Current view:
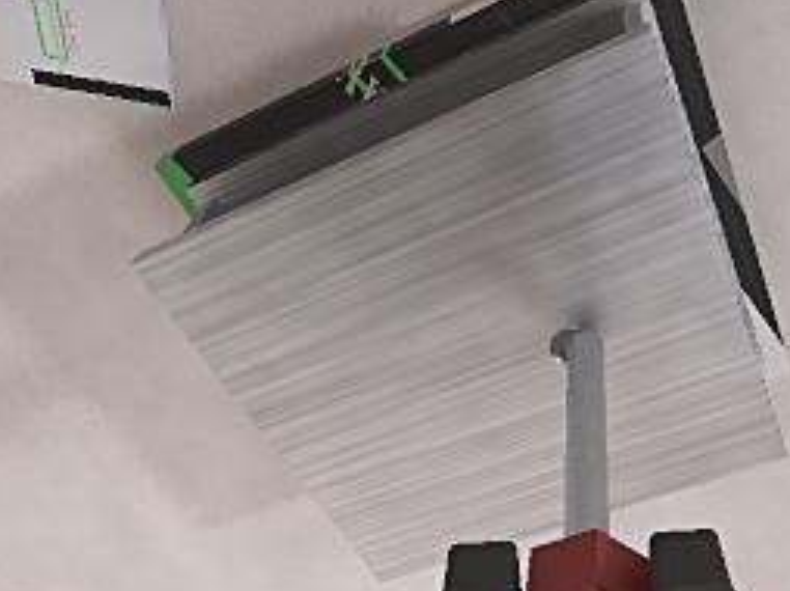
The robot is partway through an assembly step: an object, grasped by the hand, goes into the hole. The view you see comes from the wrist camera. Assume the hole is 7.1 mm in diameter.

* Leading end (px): [586, 347]
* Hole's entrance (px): [571, 347]
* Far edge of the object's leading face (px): [585, 363]
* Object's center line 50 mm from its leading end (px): [586, 523]
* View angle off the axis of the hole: 31°
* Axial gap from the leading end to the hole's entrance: 4.3 mm
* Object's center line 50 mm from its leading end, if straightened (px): [586, 522]
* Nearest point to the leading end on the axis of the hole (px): [570, 359]
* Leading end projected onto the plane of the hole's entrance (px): [586, 336]
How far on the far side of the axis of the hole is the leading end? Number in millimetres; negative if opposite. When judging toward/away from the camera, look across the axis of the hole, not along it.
-2.5
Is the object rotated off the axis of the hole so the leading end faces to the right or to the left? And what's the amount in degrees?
0°
